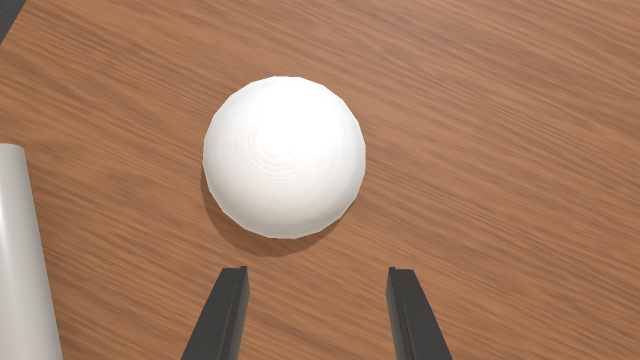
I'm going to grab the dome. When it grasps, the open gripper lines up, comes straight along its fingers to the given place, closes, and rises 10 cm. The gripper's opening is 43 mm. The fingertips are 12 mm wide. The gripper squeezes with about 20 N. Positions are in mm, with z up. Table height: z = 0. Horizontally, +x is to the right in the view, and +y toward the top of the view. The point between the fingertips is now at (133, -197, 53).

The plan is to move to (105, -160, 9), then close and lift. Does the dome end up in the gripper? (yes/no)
no
